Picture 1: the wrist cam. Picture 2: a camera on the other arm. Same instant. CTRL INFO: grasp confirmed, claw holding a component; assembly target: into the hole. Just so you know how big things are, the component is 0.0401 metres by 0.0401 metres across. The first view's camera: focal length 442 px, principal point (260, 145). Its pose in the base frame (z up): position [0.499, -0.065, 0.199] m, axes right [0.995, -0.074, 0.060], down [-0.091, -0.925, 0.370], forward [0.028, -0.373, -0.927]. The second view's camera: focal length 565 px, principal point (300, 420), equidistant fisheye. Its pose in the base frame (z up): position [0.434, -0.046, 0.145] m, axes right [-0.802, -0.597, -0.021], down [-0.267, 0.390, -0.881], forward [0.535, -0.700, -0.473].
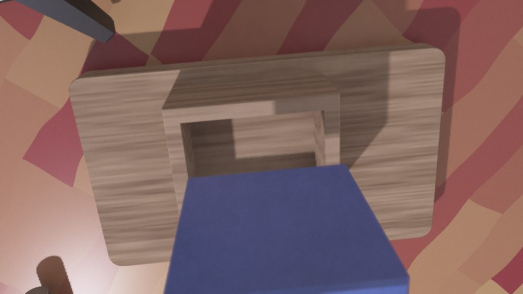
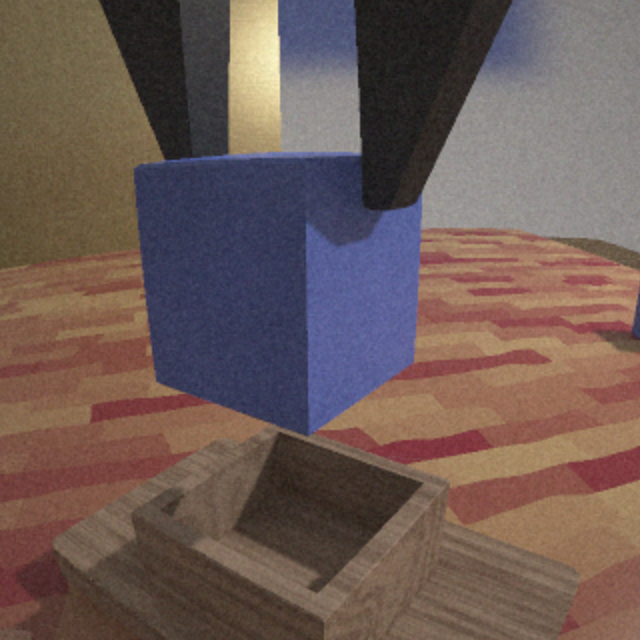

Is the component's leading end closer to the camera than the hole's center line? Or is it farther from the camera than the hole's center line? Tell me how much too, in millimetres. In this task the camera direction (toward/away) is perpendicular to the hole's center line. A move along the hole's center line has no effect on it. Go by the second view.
farther, 2.4 mm

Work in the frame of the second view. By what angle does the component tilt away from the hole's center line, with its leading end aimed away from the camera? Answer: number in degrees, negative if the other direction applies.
0

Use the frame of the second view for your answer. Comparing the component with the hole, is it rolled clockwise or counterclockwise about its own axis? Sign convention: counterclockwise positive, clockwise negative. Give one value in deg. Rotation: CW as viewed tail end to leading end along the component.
0

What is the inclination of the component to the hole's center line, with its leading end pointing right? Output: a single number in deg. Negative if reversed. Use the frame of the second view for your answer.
0
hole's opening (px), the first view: (258, 181)
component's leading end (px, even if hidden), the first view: (271, 236)
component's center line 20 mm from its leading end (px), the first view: (278, 284)
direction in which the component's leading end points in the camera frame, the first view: [-0.06, -0.37, 0.93]
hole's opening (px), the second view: (294, 497)
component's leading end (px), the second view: (288, 374)
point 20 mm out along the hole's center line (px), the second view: (292, 423)
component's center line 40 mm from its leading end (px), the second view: (282, 185)
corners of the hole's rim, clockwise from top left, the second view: (159, 509), (279, 431), (424, 482), (317, 593)
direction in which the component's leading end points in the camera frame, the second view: [0.02, 0.88, 0.47]
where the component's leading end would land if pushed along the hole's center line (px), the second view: (292, 491)
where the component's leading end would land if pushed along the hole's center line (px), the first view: (264, 185)

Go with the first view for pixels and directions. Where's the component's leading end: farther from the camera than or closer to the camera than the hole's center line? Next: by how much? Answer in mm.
farther, 1.6 mm

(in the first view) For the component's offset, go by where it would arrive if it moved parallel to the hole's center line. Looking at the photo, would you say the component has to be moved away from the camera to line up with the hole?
No

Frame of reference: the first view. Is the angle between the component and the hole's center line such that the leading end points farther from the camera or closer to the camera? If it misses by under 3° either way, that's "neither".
neither

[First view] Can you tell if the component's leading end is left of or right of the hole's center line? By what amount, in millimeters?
right, 1.9 mm

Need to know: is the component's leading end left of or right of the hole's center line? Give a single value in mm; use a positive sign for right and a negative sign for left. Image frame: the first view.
1.9
